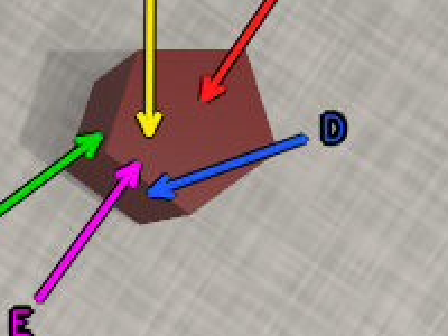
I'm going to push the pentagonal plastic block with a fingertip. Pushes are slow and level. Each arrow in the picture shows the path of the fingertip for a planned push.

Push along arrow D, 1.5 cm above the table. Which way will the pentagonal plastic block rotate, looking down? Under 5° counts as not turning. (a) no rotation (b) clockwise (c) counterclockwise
b
